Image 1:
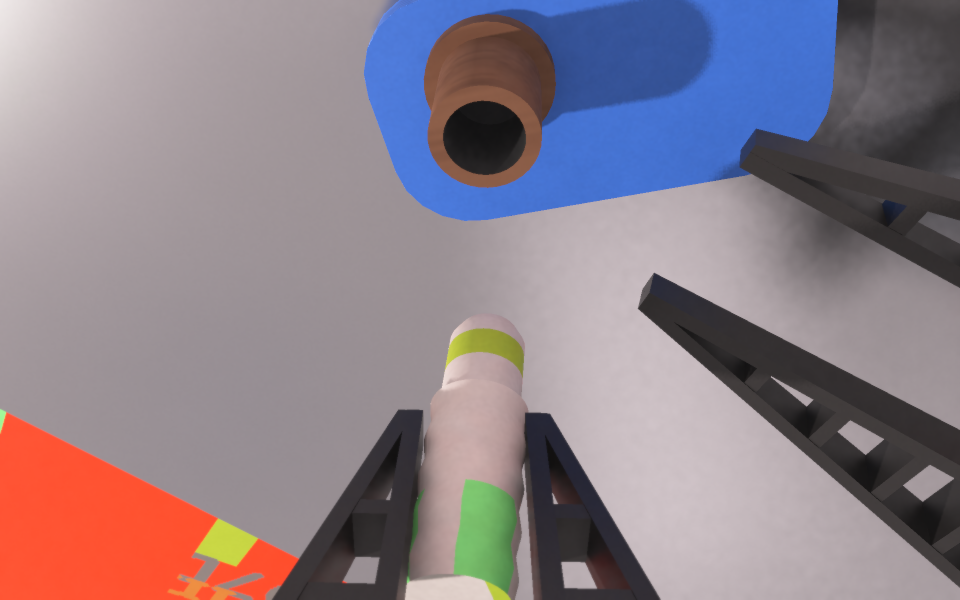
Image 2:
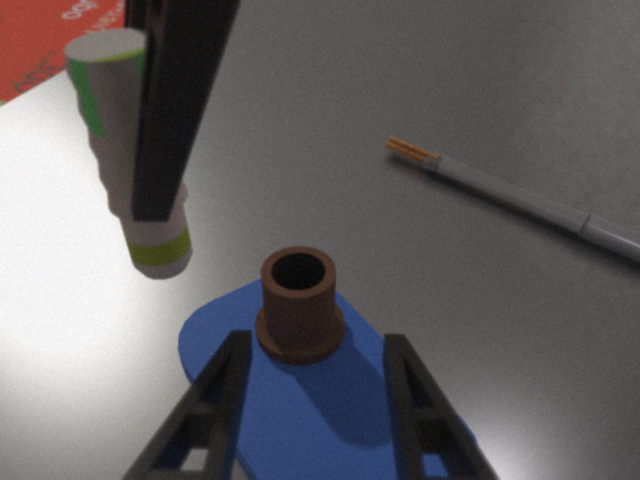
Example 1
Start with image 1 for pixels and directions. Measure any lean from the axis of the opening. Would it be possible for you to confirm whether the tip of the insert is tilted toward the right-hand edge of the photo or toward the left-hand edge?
It is tilted toward the right-hand edge.
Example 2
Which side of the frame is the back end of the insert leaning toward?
Left
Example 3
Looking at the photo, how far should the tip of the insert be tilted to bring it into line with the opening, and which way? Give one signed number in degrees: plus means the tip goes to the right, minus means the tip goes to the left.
-2°
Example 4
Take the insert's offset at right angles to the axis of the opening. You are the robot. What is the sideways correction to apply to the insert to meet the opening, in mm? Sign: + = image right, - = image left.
-2.4 mm
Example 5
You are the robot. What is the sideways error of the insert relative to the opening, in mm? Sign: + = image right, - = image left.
+2.4 mm
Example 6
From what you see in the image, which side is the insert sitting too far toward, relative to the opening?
The right
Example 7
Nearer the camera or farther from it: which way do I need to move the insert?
Nearer the camera.
